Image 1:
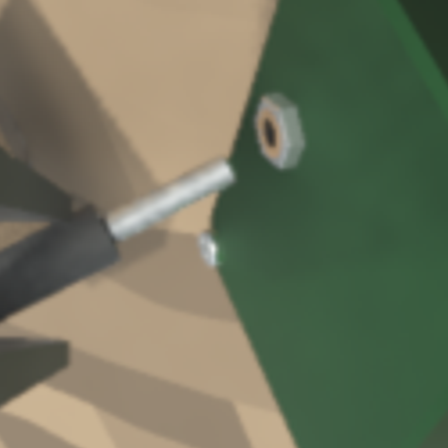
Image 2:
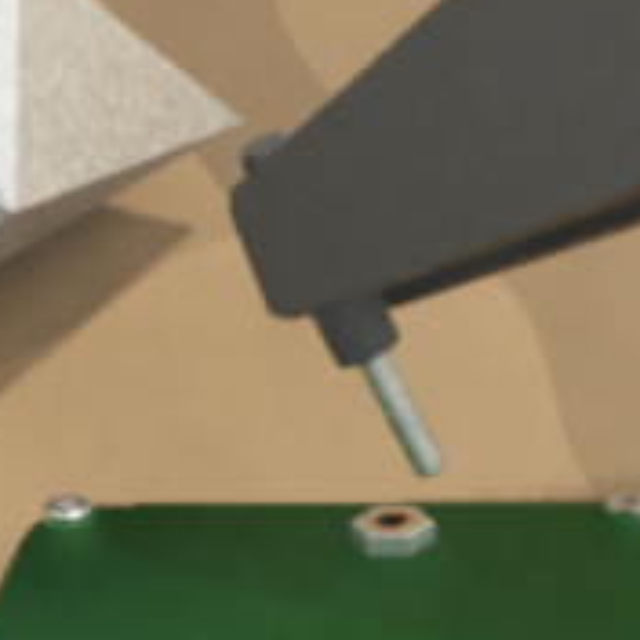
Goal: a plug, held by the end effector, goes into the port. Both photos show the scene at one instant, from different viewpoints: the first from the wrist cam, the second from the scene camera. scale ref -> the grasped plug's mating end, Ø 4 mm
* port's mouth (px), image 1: (269, 133)
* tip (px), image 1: (231, 166)
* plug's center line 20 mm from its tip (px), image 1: (93, 237)
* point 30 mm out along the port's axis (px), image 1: (63, 181)
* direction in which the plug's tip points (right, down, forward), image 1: [0.88, -0.46, -0.09]
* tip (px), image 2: (432, 471)
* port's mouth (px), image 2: (391, 520)
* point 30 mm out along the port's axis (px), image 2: (377, 296)
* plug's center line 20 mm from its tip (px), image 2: (360, 334)
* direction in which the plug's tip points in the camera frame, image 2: [0.37, 0.82, 0.44]
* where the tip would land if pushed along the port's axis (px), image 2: (437, 546)
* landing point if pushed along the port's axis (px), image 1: (302, 149)
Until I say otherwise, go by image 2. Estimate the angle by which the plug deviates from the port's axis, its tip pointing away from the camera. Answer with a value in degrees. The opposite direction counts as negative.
1
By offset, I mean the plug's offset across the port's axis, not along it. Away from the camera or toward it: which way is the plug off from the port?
toward
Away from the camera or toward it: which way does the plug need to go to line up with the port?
away
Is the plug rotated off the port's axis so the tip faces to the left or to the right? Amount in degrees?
22° right
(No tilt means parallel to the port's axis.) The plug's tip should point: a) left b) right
a
